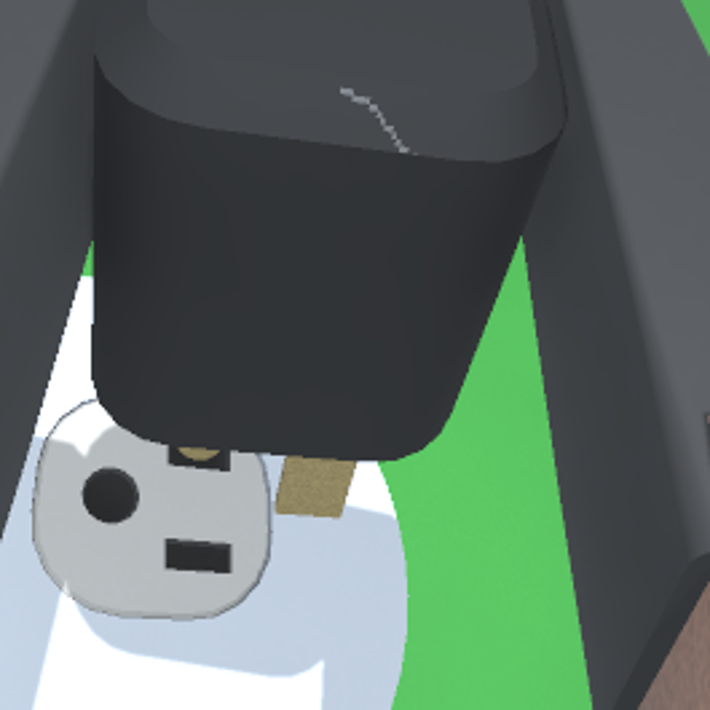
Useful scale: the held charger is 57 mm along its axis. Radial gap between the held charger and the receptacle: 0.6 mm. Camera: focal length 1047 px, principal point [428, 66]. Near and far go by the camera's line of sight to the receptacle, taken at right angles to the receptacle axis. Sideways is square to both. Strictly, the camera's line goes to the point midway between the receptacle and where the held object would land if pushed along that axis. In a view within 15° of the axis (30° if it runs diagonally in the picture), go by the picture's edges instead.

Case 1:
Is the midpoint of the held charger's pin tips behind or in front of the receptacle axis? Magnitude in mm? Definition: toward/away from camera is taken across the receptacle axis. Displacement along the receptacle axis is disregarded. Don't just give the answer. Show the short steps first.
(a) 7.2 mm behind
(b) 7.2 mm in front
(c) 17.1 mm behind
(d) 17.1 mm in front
Tip at [259, 445], receptacle at [159, 499]
Gap along the axis ≈ 29.9 mm
Pushed straight in, it lands at [152, 572]
Its miss has a component of 59.1 px toward the viewer
Scale that way ≈ 8.21 px/mm
Offset = 59.1 / 8.21 = 7.2 mm
Final answer: b
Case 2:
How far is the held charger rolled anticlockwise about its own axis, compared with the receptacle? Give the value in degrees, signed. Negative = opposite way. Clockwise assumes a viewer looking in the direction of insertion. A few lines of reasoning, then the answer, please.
Across its tip, its midline runs from [176, 438] to [341, 451]
Matched to the receptacle, that would run from [175, 448] to [341, 441]
So it's rolled about 8° clockwise
Final answer: -8
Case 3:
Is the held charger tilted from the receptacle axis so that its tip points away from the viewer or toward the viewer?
away
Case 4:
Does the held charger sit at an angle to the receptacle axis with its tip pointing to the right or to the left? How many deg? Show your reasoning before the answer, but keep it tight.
Tip at [259, 445]
50 mm back along its center line: [334, 61]
If it were straight, that would be at [539, 114]
The difference has a component of 187.1 px to the left
At about 13.88 px/mm, that's 187.1 / 13.88 = 13.5 mm
Its top leans asin(13.5 / 50) = 16° that way, so its tip points to the right
Final answer: right, 16 degrees
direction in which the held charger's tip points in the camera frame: [-0.20, 0.76, 0.62]
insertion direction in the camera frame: [-0.50, 0.68, 0.53]
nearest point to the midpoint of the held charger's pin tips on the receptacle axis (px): [261, 369]
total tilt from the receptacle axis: 18 degrees
